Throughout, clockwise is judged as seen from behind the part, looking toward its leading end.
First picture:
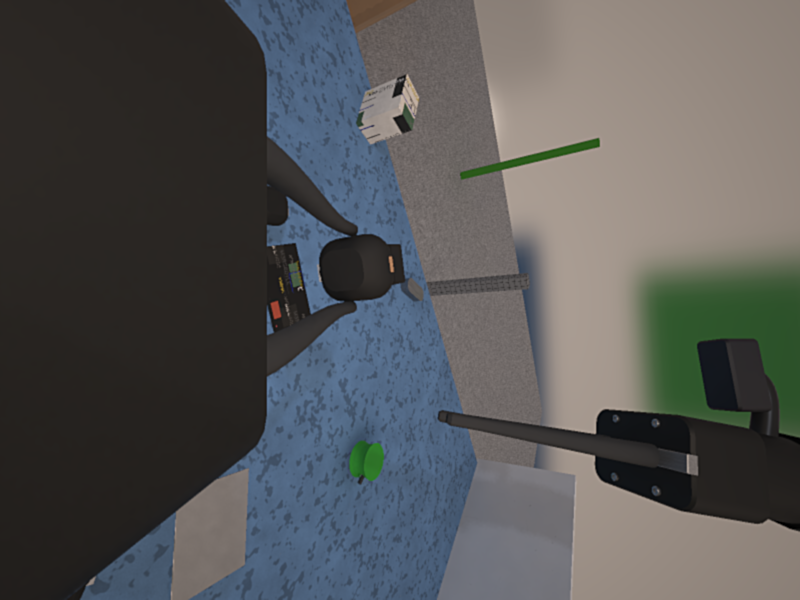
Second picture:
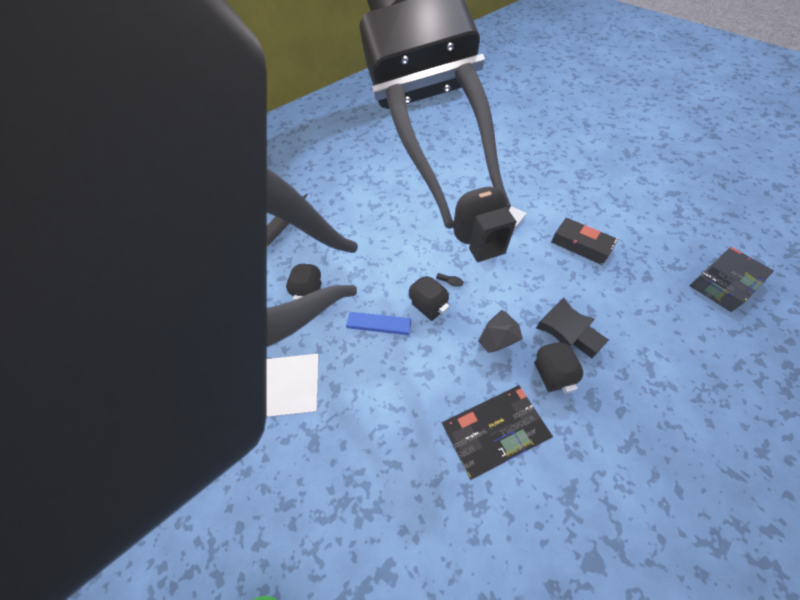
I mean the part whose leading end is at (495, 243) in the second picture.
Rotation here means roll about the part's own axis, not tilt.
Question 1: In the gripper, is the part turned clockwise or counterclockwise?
Counterclockwise
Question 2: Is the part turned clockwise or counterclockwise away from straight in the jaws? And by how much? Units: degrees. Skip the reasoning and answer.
6.4 deg counterclockwise
